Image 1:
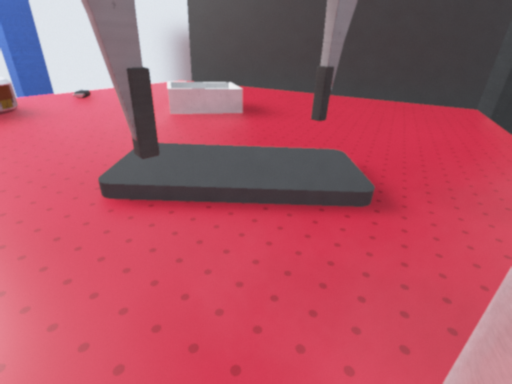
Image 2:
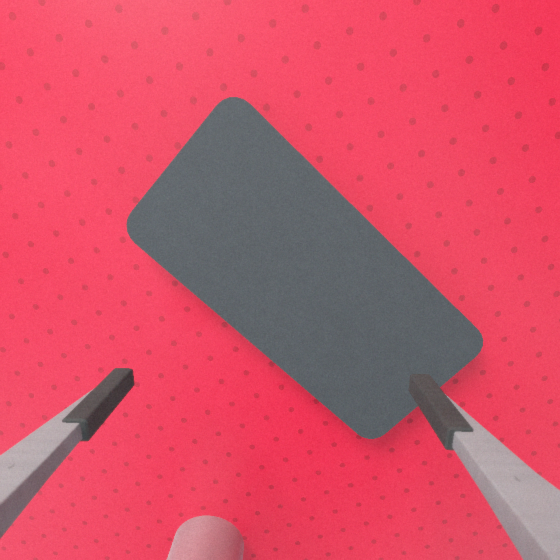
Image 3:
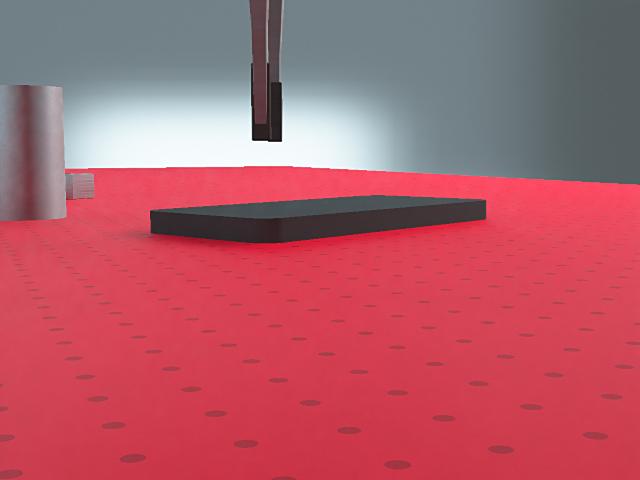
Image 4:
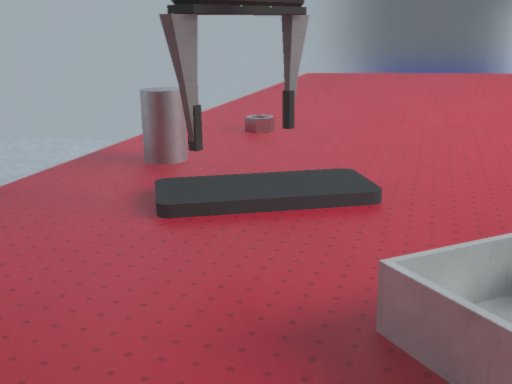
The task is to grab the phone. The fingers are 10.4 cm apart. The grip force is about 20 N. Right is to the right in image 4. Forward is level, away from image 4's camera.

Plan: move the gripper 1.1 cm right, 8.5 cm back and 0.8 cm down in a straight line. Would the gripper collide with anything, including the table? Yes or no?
No
